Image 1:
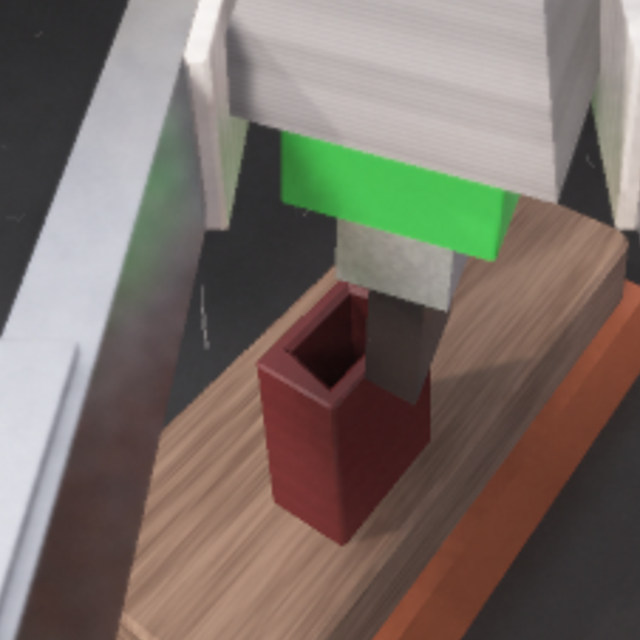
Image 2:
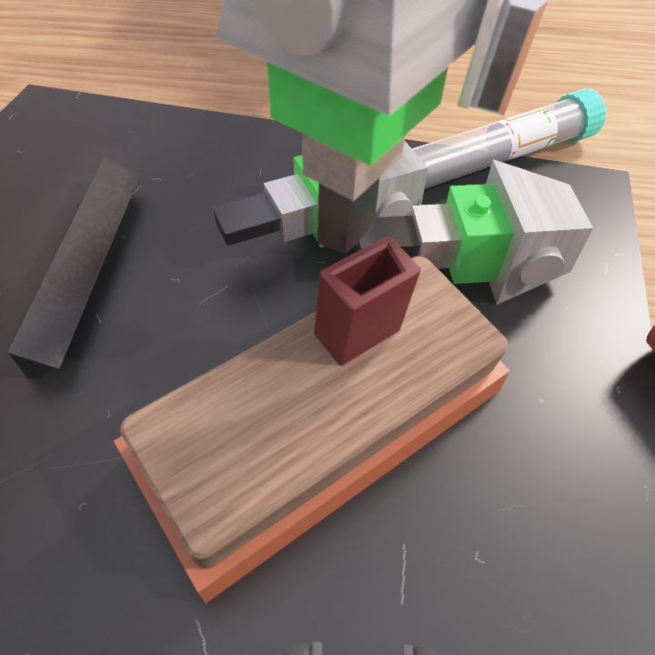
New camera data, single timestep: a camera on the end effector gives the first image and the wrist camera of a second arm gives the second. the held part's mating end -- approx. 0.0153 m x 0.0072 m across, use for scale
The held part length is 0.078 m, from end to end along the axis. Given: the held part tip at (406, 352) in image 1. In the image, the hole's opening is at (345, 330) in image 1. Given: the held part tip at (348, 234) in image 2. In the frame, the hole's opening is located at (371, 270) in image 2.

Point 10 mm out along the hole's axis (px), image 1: (341, 276)
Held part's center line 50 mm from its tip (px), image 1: (432, 39)
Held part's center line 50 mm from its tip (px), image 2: (363, 28)
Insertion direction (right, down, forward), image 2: [-0.08, 0.53, 0.84]
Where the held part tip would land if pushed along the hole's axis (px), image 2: (346, 241)
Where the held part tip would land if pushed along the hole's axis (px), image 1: (407, 367)
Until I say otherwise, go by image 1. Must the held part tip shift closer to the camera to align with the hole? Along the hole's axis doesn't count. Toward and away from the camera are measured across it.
No
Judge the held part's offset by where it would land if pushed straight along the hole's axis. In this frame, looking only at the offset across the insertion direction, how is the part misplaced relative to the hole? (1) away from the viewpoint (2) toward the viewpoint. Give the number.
2
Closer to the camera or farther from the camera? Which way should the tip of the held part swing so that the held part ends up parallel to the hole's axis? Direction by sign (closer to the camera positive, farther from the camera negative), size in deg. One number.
3
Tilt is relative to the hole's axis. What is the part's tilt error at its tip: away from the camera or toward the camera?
The tip is off by 3° away from the camera.
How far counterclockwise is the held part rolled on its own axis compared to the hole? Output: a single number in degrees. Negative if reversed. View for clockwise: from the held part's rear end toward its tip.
17
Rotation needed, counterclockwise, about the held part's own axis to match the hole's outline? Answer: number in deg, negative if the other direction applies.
-17
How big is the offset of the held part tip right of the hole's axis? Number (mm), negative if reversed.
8.0
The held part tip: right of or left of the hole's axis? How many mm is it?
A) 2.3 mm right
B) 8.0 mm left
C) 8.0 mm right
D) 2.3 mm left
C
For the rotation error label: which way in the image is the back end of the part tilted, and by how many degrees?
Right, 4°
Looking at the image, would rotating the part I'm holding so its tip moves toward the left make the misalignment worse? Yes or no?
Yes
